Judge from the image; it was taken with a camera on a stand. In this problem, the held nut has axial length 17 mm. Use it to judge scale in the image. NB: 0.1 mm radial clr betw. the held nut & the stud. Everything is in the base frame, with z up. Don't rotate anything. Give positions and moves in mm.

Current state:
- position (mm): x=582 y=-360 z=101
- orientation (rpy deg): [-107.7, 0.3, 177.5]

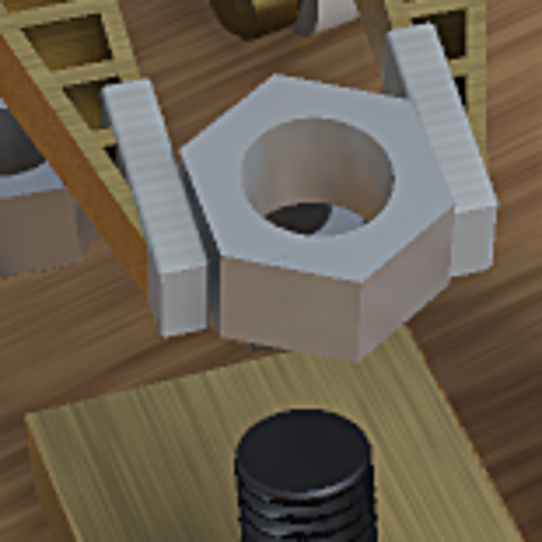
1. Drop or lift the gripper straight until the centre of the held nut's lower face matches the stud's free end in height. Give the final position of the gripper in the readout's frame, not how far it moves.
x=582 y=-360 z=69
